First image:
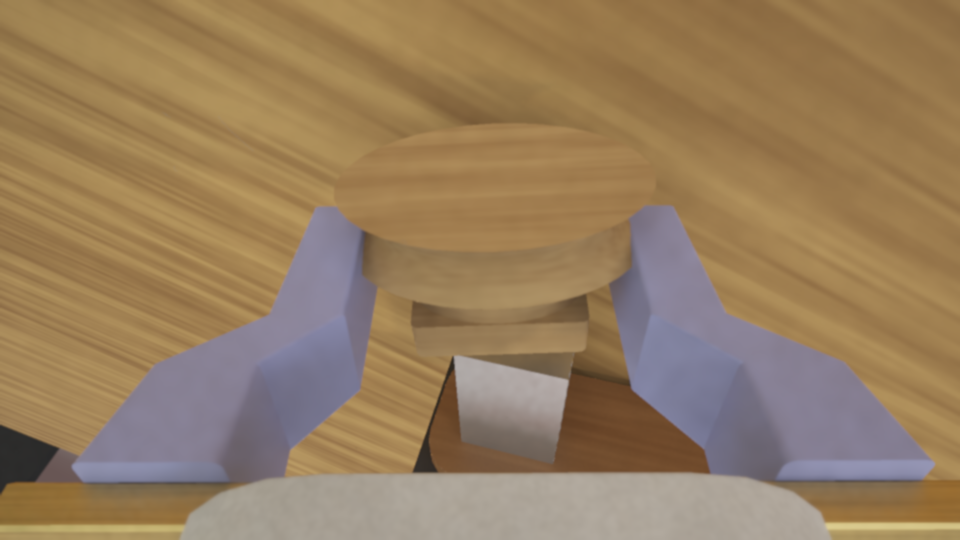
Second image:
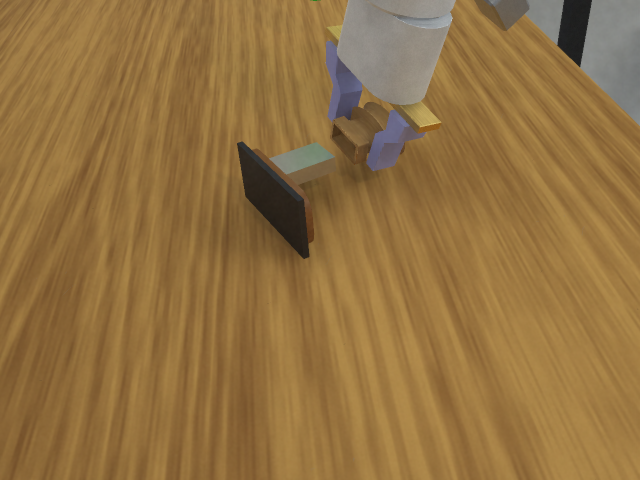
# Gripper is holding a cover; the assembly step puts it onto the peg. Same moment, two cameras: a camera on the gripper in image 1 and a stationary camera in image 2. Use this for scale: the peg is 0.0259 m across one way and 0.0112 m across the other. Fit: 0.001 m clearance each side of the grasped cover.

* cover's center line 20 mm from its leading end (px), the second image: [366, 134]
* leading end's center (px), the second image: [343, 142]
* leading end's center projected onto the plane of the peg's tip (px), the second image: [323, 149]
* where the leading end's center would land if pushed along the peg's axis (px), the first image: [499, 360]
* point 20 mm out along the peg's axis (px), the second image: [350, 147]
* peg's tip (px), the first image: [515, 346]
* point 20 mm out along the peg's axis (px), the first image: [518, 291]

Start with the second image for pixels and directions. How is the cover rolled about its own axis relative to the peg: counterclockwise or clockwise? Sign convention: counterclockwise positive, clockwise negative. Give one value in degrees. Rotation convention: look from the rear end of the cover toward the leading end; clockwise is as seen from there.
15

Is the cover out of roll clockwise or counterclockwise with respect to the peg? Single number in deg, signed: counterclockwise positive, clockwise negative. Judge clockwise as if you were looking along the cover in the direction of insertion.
15

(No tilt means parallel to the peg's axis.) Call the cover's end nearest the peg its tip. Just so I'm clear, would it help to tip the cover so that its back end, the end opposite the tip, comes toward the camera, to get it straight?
Yes

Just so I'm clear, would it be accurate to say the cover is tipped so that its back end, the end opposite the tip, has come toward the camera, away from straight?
No
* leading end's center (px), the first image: [500, 318]
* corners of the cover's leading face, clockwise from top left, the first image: [422, 287], [577, 281], [586, 352], [416, 357]
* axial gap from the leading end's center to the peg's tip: 16 mm
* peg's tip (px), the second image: [326, 156]

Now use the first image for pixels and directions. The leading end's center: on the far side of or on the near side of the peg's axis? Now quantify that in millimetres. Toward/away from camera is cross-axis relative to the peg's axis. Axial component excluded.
near side, 4 mm

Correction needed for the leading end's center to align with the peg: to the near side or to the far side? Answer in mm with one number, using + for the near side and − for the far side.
-4
